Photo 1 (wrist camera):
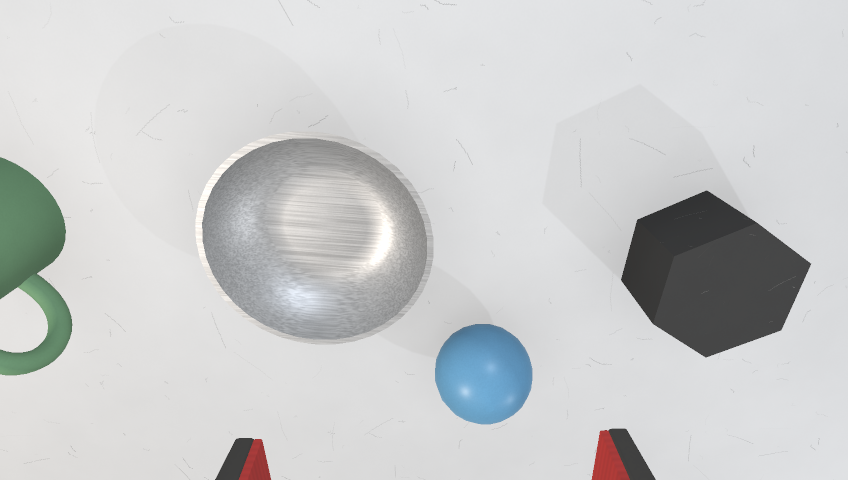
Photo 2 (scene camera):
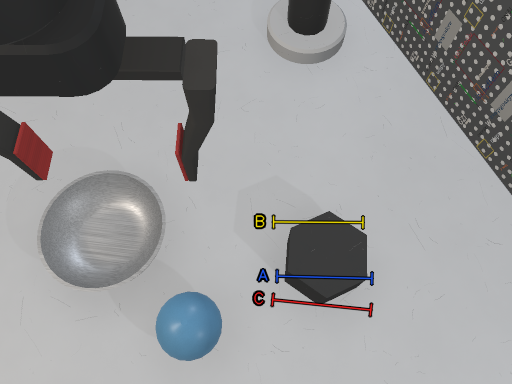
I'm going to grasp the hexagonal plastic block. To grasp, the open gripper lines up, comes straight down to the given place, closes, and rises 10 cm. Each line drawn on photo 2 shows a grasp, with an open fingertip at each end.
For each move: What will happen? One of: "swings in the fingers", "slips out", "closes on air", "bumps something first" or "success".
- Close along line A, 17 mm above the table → success
